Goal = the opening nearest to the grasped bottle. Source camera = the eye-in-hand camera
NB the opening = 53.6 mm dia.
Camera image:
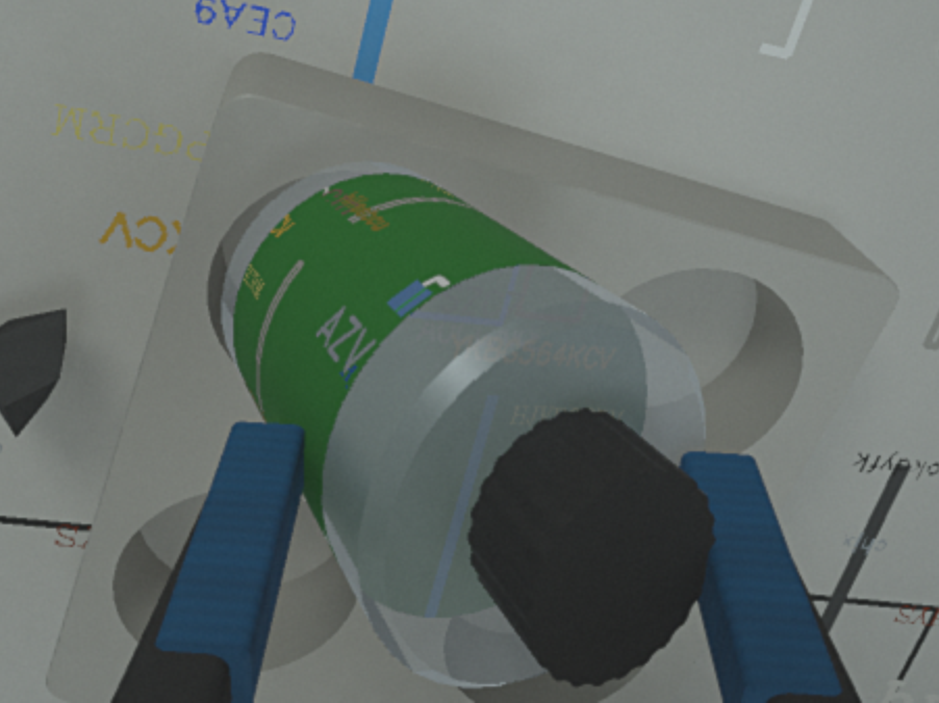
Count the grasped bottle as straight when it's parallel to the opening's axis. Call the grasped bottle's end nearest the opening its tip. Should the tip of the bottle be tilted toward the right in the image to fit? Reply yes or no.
yes
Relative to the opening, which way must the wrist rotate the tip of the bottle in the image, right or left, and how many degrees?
Right, 20 degrees
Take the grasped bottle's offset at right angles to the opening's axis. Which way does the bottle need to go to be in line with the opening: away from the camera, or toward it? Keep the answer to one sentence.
It needs to go away from the camera.
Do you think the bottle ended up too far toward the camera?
Yes
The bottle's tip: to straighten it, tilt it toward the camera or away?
Toward, by 8°.
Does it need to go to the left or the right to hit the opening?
left
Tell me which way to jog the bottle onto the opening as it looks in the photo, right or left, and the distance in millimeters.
Left, 0.8 millimeters
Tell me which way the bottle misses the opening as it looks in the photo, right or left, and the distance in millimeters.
Right, 0.8 millimeters
